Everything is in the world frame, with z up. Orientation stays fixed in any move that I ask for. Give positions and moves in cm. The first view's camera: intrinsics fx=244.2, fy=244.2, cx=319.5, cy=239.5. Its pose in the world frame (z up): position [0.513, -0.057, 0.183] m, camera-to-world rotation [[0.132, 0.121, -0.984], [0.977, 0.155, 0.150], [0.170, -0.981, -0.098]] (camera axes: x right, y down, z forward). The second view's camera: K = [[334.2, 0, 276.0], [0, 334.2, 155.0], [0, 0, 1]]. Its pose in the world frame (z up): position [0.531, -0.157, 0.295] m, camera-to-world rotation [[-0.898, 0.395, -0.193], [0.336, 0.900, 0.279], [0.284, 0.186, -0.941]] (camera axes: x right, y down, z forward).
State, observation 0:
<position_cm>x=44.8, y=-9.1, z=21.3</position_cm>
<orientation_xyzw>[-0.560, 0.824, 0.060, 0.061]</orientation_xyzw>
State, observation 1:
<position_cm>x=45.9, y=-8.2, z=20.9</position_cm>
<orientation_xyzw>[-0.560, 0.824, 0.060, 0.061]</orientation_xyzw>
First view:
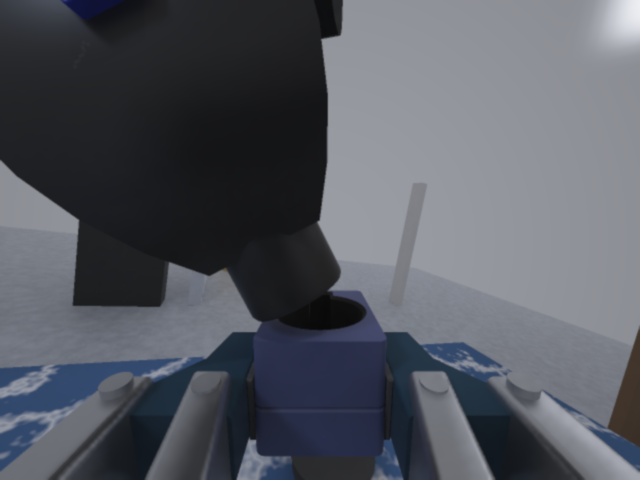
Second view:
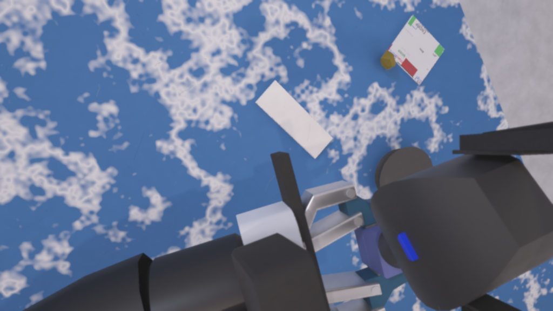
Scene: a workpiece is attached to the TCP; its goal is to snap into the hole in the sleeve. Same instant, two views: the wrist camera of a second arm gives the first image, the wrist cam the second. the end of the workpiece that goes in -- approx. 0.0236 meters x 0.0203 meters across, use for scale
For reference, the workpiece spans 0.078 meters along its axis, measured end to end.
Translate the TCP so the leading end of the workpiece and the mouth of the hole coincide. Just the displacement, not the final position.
x=-0.8, y=0.7, z=-0.6

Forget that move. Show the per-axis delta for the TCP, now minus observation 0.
x=1.1, y=0.9, z=-0.4
